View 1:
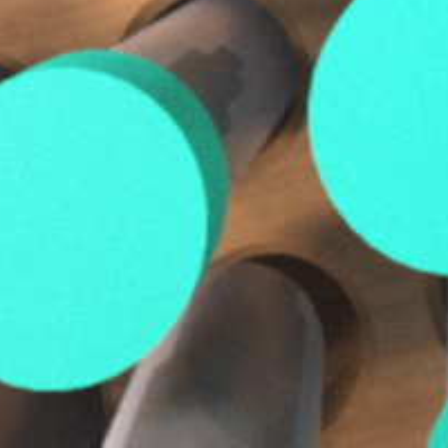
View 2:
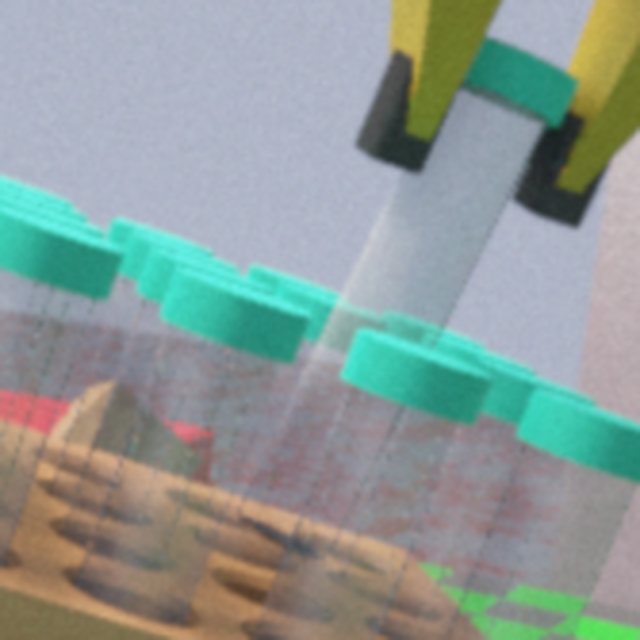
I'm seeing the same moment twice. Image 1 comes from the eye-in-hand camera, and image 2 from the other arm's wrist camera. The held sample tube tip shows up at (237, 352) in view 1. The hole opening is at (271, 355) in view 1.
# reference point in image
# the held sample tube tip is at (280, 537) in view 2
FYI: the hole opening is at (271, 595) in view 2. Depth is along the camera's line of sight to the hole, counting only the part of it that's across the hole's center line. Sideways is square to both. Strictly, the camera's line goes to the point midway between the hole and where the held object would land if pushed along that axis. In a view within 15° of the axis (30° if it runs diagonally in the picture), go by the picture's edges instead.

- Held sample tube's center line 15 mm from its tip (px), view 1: (220, 423)
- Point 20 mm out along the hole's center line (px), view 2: (312, 490)
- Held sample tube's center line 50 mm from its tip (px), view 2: (407, 281)
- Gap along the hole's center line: 9.5 mm
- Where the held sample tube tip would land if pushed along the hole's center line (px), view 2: (262, 586)
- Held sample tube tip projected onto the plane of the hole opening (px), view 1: (253, 315)
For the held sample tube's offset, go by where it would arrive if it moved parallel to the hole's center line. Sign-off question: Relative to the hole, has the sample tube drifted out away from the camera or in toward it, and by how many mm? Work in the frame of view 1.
In toward the camera, 3.0 mm
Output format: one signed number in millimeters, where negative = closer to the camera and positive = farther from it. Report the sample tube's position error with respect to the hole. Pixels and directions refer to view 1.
-3.0
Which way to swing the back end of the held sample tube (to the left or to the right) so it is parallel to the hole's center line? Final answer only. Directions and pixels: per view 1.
Left
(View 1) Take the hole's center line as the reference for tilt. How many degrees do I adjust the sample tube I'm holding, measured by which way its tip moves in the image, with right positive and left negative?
5°
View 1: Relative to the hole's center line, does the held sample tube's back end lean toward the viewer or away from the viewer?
Toward
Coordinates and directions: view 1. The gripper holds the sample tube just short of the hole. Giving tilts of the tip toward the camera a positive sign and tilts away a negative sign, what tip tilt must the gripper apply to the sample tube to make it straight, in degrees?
+2°
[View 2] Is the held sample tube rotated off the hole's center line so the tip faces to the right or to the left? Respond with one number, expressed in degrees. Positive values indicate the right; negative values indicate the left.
-5
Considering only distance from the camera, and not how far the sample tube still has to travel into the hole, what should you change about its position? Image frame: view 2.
Move it closer to the camera
